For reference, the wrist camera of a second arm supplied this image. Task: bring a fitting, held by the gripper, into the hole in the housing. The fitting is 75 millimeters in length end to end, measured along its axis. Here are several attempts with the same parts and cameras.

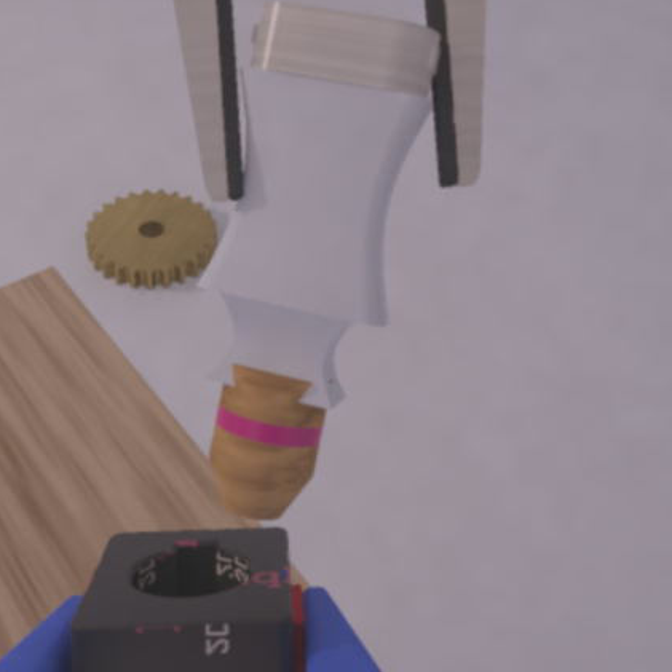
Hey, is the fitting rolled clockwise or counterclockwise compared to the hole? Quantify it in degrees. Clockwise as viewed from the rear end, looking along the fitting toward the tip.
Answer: Clockwise, 14°

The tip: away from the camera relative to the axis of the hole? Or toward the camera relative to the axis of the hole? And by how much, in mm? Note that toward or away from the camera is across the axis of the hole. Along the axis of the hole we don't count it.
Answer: Toward, 3.7 mm

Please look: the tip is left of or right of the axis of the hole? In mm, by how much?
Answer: Right, 9.6 mm

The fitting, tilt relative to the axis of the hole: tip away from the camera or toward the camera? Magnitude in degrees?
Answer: 0°

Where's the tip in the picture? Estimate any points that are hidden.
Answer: (252, 509)

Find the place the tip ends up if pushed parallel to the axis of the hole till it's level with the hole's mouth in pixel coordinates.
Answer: (254, 575)

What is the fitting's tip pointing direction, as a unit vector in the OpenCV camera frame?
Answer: [-0.20, 0.98, 0.04]

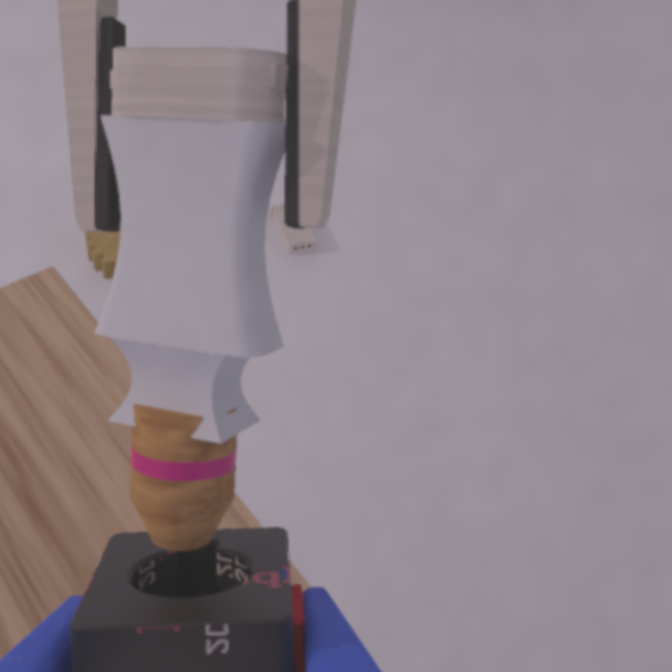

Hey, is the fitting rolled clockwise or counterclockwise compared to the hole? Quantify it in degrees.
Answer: Clockwise, 26°

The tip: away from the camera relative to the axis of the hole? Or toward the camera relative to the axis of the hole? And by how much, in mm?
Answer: Away, 1.4 mm

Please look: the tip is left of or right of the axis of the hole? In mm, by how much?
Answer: Left, 1.4 mm

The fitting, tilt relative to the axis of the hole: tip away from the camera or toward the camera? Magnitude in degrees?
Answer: Away, 4°

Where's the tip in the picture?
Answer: (181, 537)

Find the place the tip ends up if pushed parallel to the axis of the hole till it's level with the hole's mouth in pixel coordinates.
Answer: (182, 567)

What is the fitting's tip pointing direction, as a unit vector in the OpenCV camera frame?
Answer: [-0.05, 0.99, 0.12]

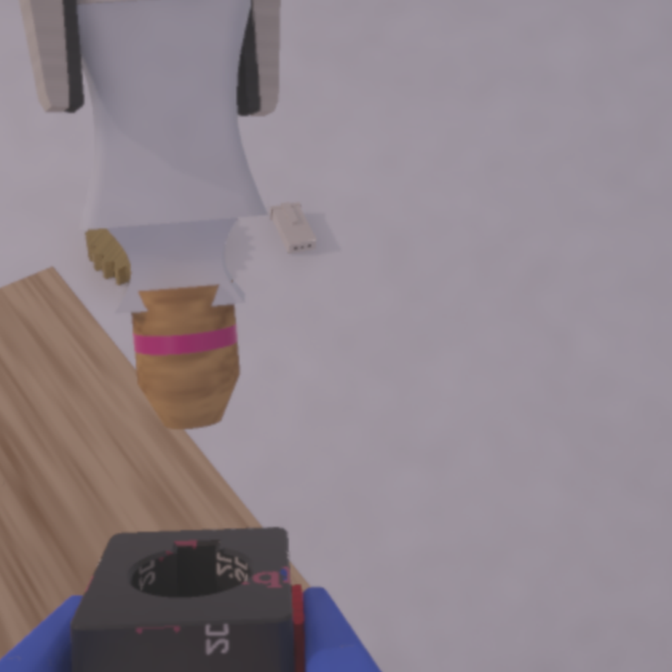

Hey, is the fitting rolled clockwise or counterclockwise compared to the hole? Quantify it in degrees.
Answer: Counterclockwise, 1°

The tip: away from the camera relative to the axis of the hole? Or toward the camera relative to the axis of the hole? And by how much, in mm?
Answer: Away, 3.8 mm

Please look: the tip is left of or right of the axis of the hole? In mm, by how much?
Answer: Right, 1.1 mm

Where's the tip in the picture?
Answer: (193, 421)

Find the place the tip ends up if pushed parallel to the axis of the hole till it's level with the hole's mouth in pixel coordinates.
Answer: (197, 560)

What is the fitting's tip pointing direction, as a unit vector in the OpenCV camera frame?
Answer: [0.08, 1.00, 0.06]

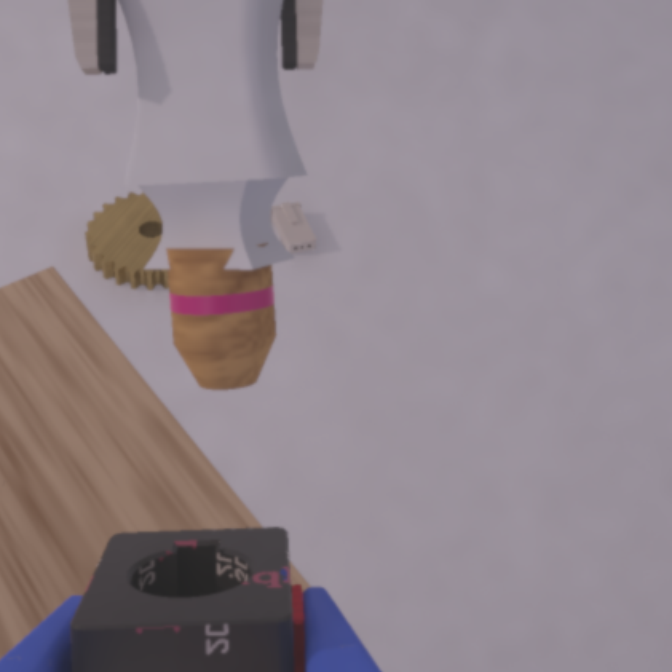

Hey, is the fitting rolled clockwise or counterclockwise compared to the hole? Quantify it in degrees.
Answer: Clockwise, 30°

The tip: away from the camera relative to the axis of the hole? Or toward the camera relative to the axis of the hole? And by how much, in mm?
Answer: Away, 2.8 mm

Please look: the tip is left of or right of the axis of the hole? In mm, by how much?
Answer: Right, 6.7 mm

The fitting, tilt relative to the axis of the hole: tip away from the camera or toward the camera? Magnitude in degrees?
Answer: Away, 2°

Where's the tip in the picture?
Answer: (228, 382)

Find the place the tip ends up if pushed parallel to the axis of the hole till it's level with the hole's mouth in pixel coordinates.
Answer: (233, 560)

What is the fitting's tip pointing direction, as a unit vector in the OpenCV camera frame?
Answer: [0.06, 0.99, 0.10]

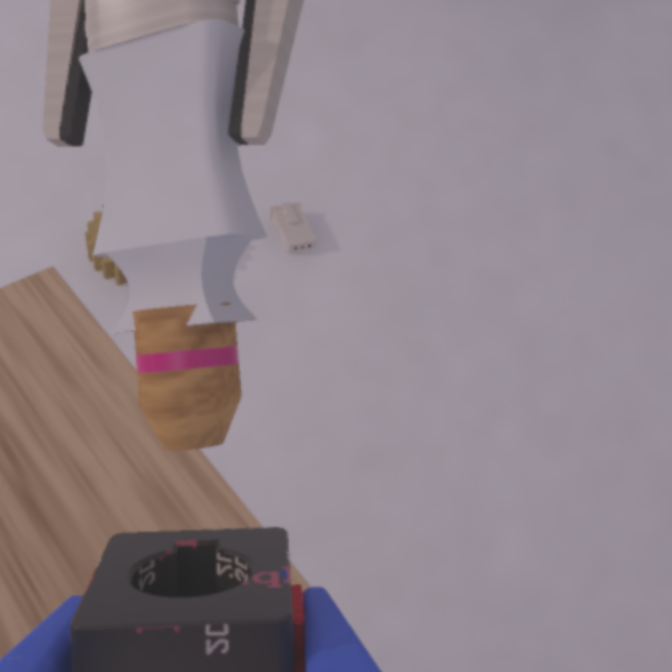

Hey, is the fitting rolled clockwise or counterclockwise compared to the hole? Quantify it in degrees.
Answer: Clockwise, 29°

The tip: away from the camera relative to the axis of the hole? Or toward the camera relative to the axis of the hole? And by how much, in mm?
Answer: Away, 3.1 mm

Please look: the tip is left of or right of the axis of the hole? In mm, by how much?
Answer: Right, 1.2 mm

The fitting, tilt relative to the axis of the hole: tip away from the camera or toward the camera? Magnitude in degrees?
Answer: Toward, 9°

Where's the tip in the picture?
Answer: (194, 446)

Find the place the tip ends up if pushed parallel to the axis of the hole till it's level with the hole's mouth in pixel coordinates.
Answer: (198, 561)

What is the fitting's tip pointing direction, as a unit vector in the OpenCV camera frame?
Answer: [0.09, 0.99, -0.09]

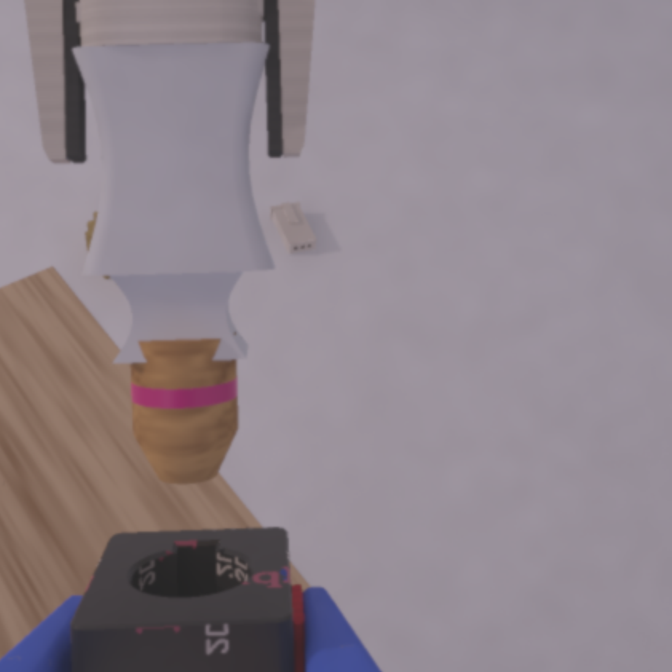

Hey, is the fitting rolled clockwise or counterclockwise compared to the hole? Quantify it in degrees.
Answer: 0°

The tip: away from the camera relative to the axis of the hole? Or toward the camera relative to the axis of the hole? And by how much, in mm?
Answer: 0.0 mm

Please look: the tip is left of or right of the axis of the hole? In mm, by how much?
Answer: 0.0 mm

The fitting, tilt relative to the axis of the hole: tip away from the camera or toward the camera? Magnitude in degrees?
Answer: 0°

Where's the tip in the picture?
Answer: (187, 475)

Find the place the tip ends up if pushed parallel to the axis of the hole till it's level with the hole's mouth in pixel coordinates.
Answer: (191, 570)

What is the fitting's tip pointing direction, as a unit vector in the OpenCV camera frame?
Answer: [0.03, 1.00, 0.06]

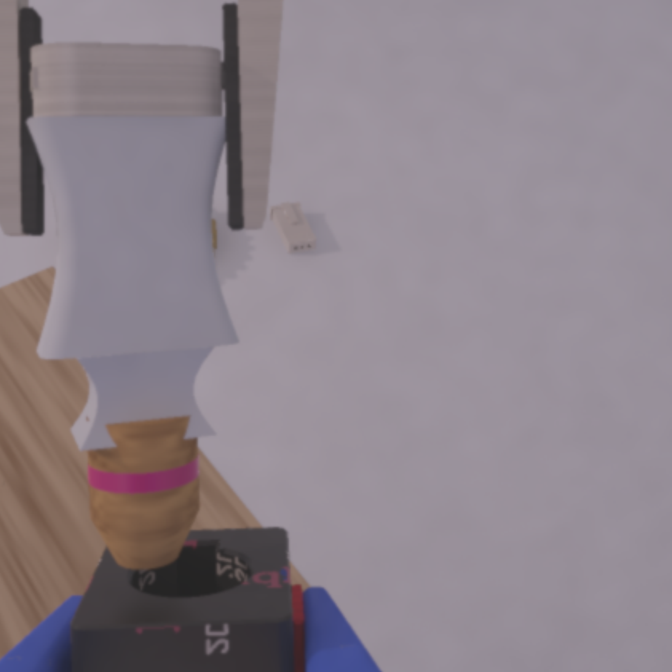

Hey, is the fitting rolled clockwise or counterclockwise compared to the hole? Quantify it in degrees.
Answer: Counterclockwise, 18°

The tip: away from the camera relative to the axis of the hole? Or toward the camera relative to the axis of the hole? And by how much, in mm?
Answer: Toward, 4.5 mm

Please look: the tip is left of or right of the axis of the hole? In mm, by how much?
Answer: Left, 6.5 mm

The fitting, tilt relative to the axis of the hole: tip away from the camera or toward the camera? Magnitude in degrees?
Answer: 0°

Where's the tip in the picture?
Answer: (147, 557)

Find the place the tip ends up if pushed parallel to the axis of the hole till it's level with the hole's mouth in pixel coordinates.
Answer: (148, 585)

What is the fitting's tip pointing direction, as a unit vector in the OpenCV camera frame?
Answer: [0.03, 1.00, 0.06]

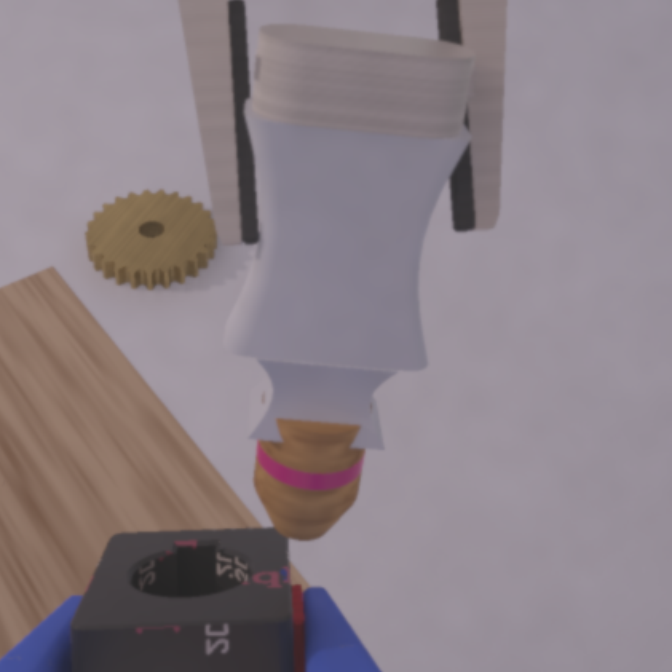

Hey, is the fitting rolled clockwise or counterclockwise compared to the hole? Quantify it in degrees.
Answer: 0°

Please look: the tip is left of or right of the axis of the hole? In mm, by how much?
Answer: Right, 17.2 mm

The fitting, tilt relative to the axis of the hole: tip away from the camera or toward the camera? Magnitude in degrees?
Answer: Away, 20°

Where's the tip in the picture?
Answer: (300, 521)

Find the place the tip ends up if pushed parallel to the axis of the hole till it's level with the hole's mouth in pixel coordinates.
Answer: (301, 564)

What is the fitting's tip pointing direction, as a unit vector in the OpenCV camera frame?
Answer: [-0.11, 0.91, 0.39]
